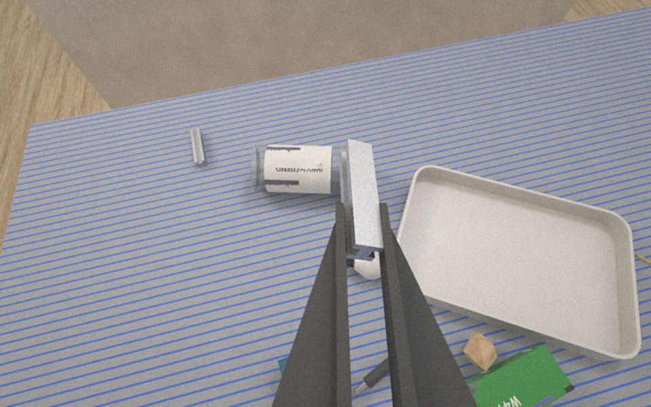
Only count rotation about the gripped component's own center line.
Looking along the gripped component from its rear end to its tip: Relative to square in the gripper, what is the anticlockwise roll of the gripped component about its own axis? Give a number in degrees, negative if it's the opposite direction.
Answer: -19

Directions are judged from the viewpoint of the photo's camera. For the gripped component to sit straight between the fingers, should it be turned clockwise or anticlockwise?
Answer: Anticlockwise

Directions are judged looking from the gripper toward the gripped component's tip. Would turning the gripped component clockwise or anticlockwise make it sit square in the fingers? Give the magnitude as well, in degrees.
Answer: Anticlockwise, 19°
